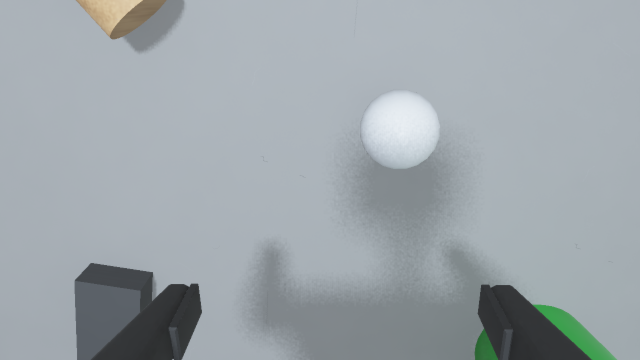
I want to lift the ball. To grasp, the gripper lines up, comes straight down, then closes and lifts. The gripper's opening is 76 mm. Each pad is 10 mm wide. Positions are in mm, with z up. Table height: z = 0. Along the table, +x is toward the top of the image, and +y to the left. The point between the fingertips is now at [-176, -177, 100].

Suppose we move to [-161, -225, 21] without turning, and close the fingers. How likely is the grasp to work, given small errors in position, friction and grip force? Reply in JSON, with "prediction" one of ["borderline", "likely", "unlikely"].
{"prediction": "borderline"}
